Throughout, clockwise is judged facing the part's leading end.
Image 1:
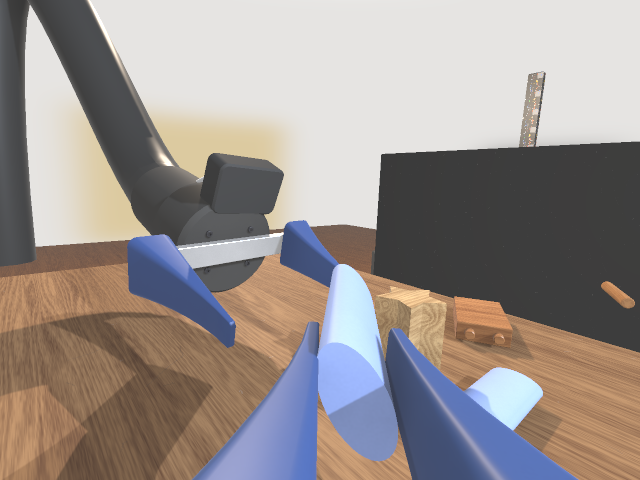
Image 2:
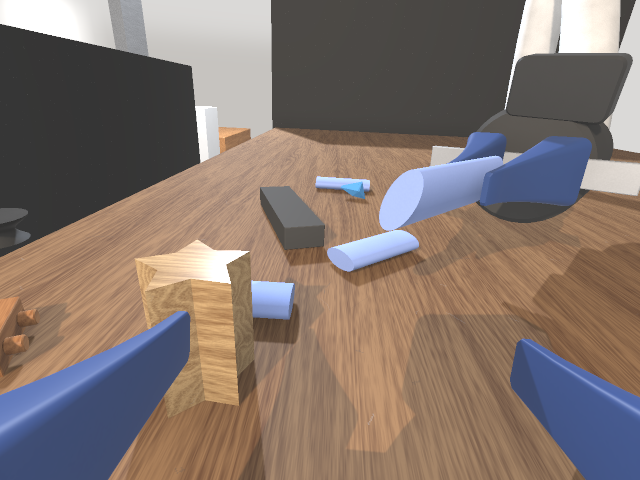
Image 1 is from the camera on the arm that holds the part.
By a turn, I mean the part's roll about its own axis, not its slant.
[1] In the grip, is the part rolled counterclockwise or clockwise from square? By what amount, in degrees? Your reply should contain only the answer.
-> Clockwise, 29.4 deg

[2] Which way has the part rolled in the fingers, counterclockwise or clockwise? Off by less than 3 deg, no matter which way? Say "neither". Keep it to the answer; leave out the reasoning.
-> Clockwise

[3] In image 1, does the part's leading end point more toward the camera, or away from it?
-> Away
